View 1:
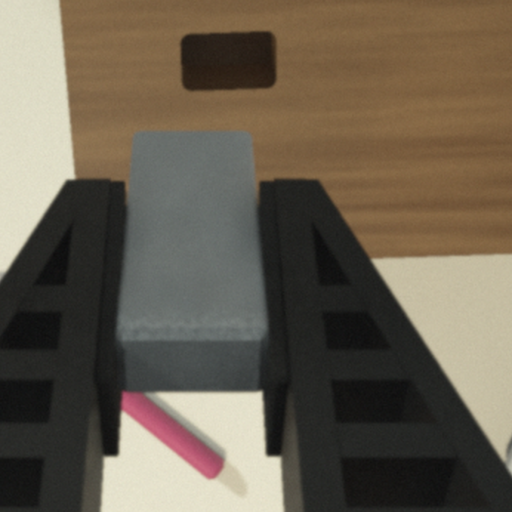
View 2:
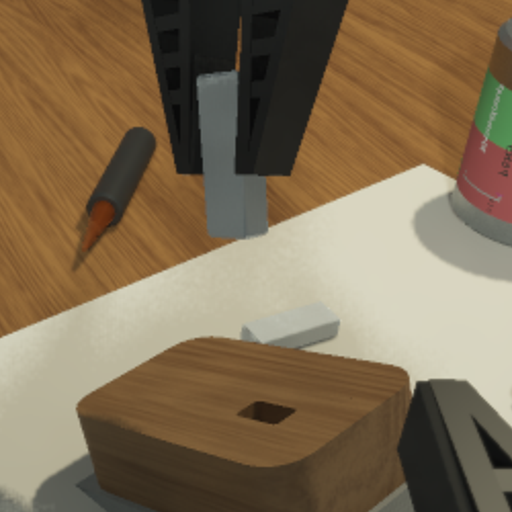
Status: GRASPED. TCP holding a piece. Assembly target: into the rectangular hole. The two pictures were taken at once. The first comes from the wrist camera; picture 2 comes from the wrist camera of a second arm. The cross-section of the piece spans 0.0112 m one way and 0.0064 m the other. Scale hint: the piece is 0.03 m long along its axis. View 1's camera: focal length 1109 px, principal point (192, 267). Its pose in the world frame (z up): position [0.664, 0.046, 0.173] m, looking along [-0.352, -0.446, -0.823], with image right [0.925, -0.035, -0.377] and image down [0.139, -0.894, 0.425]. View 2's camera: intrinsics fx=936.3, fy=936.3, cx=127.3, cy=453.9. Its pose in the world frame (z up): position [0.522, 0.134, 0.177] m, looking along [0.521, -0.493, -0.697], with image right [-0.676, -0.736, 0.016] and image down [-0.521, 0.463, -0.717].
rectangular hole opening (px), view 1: (228, 61)
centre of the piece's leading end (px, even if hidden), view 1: (192, 157)
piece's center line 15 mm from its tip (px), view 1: (192, 248)
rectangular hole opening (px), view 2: (265, 412)
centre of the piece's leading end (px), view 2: (237, 236)
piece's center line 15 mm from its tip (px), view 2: (233, 156)
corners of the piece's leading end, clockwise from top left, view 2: (210, 237), (229, 232), (265, 235), (246, 239)
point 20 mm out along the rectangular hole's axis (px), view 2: (249, 328)
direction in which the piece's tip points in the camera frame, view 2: [0.10, 0.93, 0.36]
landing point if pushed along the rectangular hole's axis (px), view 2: (274, 421)
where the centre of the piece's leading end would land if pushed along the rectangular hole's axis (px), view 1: (191, 43)
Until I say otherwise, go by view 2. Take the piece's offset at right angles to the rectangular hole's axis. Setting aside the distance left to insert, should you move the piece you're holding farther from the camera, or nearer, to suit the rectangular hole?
Farther
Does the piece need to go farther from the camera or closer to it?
Farther from the camera, by 5.3 mm.
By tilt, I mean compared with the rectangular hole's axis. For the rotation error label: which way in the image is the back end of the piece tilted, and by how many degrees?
Right, 8°
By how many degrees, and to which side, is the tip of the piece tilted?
8° to the left
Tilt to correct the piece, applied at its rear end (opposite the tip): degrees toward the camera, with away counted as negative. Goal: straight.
7°
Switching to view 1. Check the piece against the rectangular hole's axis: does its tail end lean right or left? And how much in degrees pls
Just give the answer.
1° left
